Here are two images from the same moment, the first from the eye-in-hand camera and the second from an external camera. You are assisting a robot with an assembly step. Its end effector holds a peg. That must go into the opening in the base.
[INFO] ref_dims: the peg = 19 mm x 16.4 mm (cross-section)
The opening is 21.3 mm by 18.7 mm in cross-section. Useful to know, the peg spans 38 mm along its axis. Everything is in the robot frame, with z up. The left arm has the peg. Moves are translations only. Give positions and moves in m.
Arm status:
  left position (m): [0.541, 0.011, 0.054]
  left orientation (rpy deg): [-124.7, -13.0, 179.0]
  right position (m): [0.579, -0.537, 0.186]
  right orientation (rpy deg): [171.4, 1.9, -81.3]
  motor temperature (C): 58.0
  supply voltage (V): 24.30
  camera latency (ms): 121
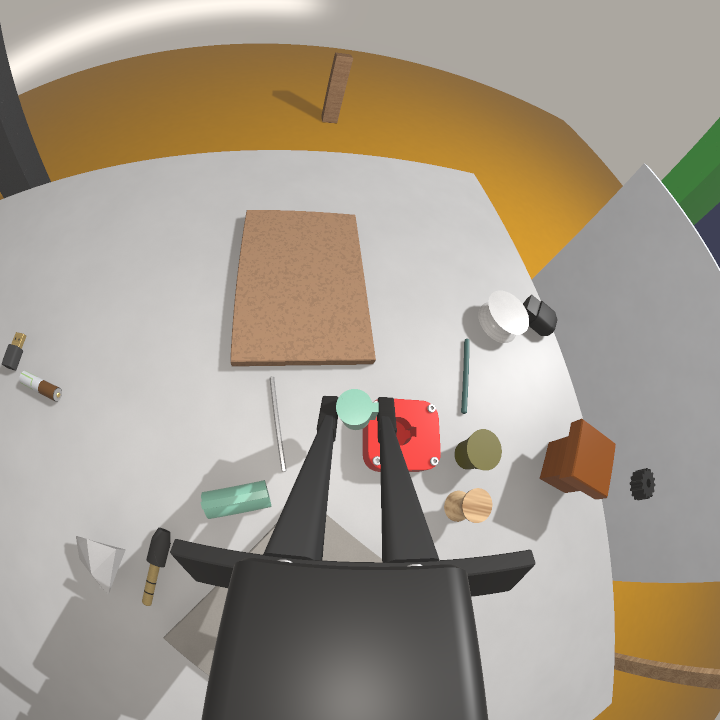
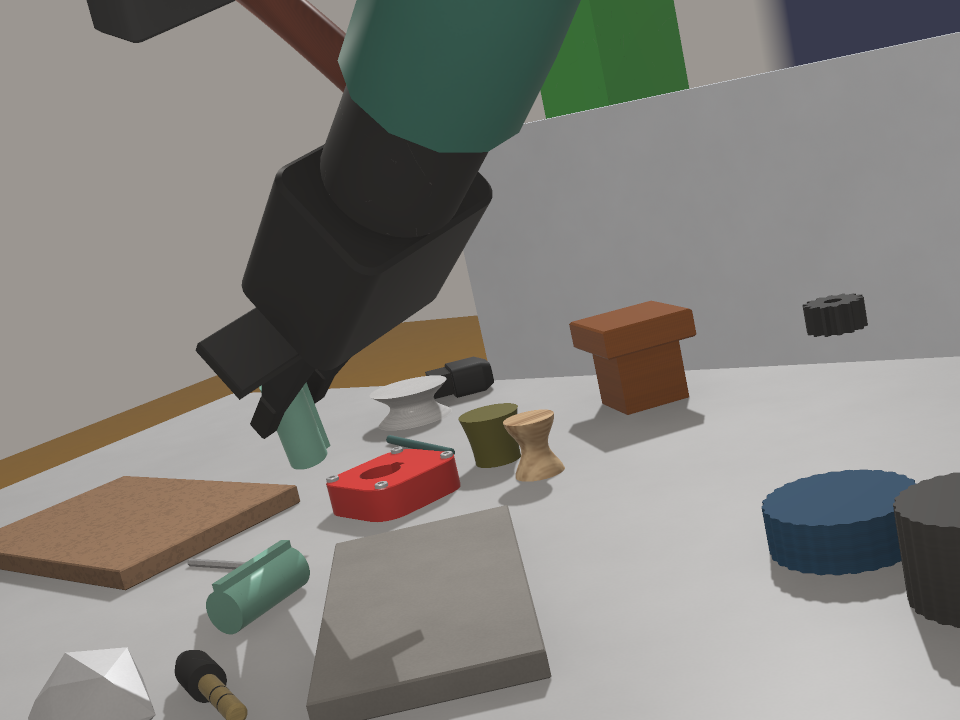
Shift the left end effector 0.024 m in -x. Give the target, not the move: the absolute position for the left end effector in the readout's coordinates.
[0.517, 0.011, 0.054]
